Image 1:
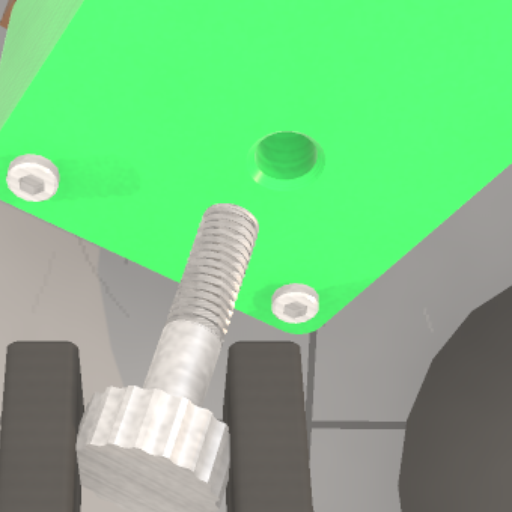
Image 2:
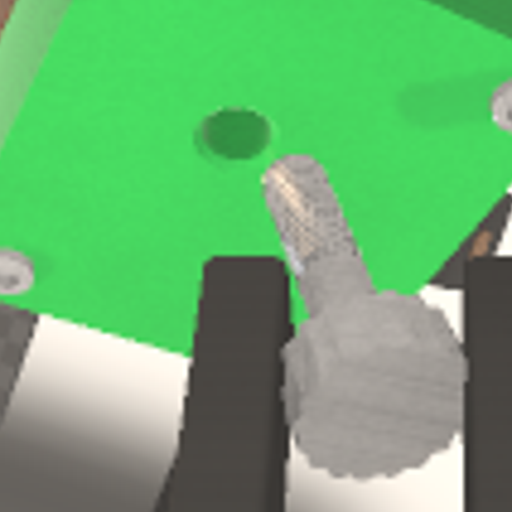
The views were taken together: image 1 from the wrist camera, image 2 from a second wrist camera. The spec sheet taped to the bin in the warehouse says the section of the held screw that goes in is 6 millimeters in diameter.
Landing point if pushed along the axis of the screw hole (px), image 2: [292, 124]
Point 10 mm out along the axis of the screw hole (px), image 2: [236, 217]
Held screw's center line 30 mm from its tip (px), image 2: [384, 408]
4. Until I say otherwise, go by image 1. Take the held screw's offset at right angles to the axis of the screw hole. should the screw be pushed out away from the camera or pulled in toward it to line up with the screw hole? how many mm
pulled in toward the camera, 1.3 mm
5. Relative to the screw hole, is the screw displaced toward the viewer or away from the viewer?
Away from the viewer
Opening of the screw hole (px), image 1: [285, 161]
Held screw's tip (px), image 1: [231, 221]
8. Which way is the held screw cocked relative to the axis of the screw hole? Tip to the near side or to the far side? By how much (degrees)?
Near side, 7°
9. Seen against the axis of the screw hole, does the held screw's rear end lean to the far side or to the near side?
Far side
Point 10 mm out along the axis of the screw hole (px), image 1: [285, 231]
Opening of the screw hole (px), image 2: [237, 140]
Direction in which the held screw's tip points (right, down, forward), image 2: [-0.29, -0.67, 0.68]
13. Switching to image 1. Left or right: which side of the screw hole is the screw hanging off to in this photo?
left
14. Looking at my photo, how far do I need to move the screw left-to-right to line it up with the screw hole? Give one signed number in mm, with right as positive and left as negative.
+5.3 mm
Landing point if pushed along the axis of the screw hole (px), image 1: [233, 171]
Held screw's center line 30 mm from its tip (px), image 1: [144, 478]
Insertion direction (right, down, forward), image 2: [-0.07, -0.79, 0.60]
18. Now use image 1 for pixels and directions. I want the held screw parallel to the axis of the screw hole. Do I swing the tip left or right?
Left
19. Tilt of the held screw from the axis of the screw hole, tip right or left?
Right
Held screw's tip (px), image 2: [293, 179]
